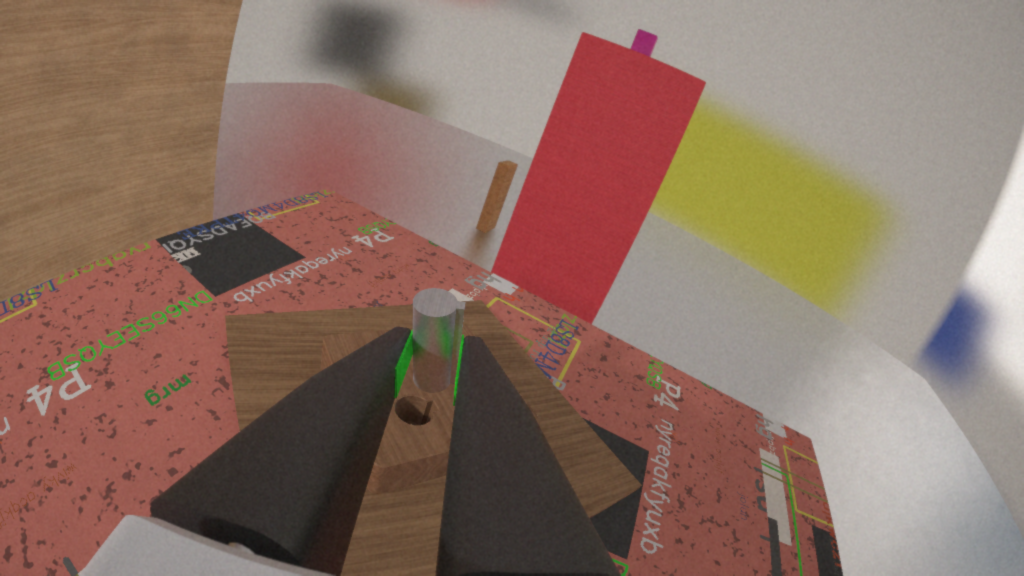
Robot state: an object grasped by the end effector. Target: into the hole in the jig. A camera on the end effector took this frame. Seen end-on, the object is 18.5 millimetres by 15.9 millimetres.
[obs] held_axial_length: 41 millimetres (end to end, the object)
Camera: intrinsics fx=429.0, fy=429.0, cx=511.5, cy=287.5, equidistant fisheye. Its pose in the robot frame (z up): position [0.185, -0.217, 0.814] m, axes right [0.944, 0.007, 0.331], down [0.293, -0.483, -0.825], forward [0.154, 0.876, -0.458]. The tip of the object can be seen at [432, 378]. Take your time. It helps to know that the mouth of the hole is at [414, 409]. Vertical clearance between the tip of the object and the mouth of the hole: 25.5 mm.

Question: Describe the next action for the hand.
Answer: Tilt the object's rear end 10.0 degrees to the right and 8.2 degrees away from the viewer, pivoting on its lower end. Turn it 32.8 degrees anticlockwise, as seen from its rear end. Move the object 3.5 mm to the left and 3.5 mm away from the viewer. Then guide it straight in.
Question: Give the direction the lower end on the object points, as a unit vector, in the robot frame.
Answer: [0.18, 0.13, -0.97]
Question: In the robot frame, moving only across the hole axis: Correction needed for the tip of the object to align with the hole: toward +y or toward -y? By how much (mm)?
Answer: +y, 3.6 mm
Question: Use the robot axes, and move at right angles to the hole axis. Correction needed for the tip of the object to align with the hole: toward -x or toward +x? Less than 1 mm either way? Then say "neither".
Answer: -x
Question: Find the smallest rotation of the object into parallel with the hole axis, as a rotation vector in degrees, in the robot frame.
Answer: [-8, 10, 0]
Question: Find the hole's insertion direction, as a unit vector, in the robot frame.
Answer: [0.00, 0.00, -1.00]
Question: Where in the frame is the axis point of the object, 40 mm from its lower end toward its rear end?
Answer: [435, 304]
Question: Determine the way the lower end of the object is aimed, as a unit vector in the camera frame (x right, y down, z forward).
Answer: [-0.15, 0.79, 0.59]
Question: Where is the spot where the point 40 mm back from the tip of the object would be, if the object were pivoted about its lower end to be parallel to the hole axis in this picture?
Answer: [457, 300]
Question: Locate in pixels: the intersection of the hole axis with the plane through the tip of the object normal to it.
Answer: [425, 370]
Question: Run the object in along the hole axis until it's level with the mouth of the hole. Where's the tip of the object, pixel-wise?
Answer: [420, 417]
